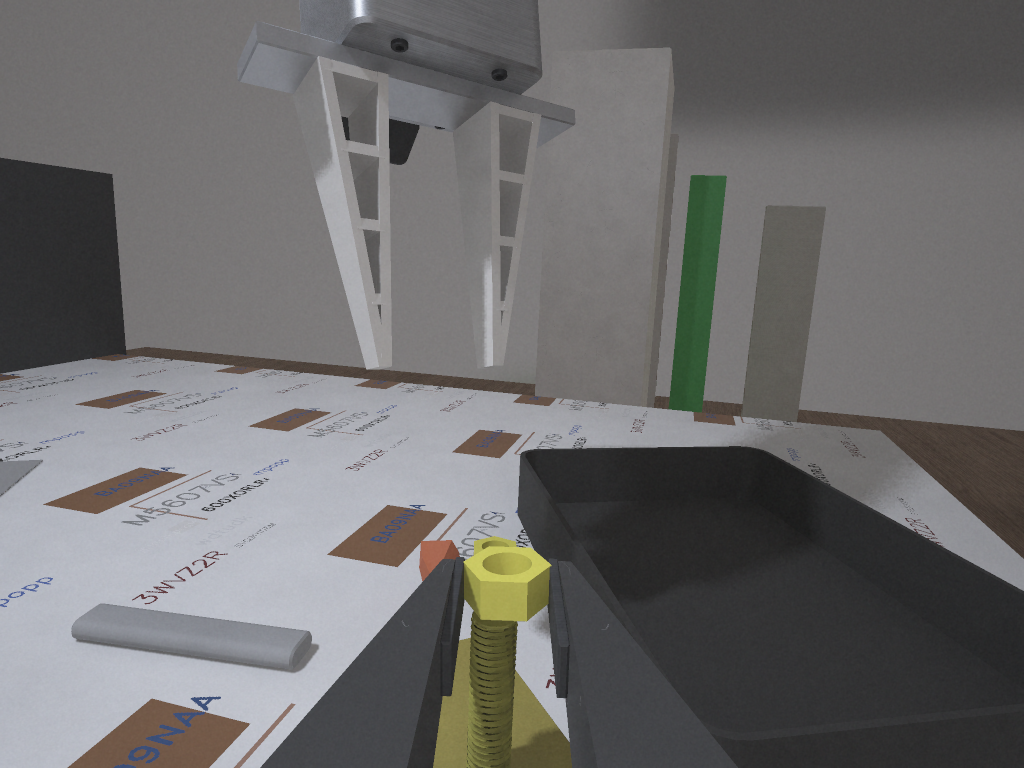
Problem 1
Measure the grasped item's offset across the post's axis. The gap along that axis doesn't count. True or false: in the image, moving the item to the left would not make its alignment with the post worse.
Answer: True
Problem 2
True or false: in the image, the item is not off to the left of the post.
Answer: True
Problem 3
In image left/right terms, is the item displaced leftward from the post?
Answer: No
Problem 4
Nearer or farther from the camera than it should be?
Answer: farther
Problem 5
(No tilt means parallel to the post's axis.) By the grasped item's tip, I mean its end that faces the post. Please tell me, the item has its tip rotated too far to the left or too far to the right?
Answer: Too far to the right.
